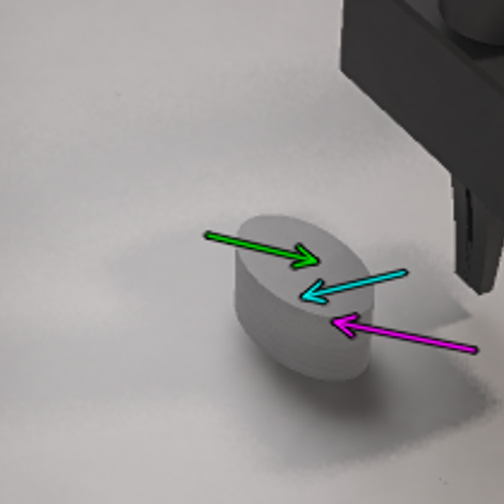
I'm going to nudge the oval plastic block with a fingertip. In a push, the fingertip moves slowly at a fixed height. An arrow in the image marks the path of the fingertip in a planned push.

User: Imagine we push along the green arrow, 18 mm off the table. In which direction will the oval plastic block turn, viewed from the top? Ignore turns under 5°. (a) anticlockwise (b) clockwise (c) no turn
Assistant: b

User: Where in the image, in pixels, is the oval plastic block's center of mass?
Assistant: (302, 296)

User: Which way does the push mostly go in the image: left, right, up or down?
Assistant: right

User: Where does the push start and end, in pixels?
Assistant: From (207, 235) to (315, 261)
